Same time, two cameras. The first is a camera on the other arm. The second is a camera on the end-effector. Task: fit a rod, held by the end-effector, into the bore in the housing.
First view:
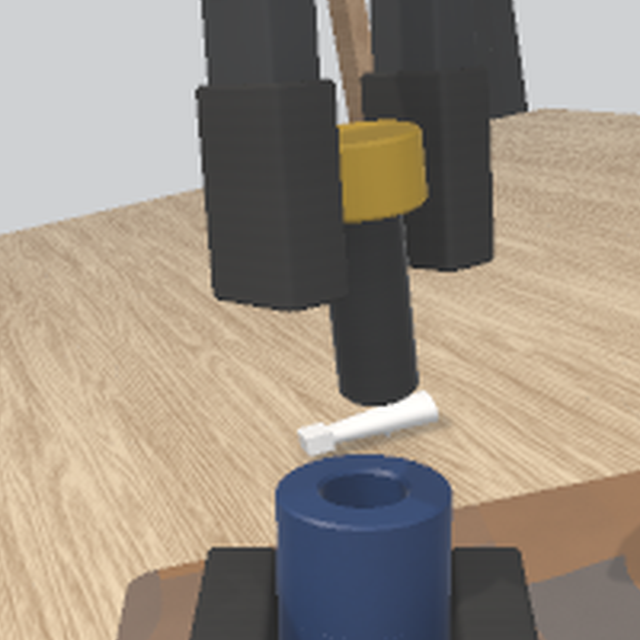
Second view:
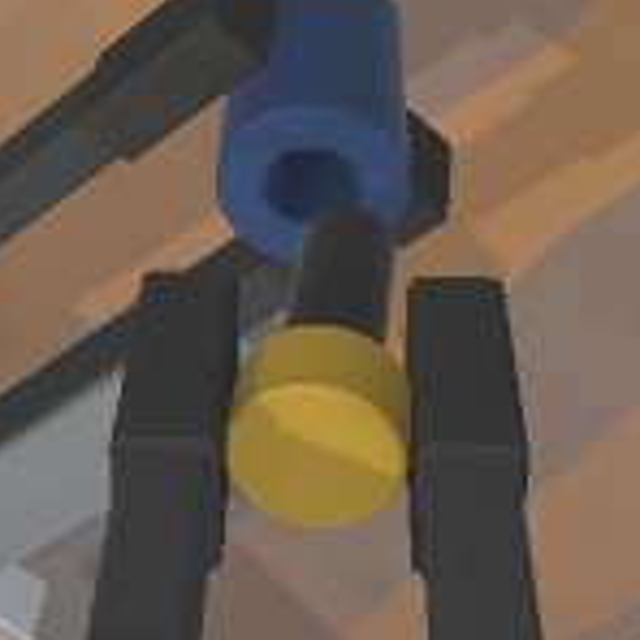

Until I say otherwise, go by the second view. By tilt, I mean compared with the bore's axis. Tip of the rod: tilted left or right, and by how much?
Right by 5.6°
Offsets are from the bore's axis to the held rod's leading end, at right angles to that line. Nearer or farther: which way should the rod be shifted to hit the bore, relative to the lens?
Farther
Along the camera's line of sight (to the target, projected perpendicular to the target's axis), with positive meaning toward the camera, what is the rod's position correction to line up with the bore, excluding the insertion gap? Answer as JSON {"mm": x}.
{"mm": -1.5}
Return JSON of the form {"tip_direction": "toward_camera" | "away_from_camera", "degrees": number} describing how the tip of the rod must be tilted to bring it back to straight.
{"tip_direction": "toward_camera", "degrees": 3.0}
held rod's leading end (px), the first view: (379, 394)
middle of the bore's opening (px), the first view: (363, 487)
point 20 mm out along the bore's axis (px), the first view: (363, 334)
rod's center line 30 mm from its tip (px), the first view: (354, 160)
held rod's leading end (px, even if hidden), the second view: (350, 239)
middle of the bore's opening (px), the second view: (312, 188)
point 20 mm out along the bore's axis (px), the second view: (308, 306)
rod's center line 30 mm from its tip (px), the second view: (318, 435)
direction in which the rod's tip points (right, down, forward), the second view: [0.11, -0.43, 0.89]
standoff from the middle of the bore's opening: 10.9 mm
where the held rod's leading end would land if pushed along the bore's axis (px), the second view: (350, 178)
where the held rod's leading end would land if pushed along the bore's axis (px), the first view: (379, 474)
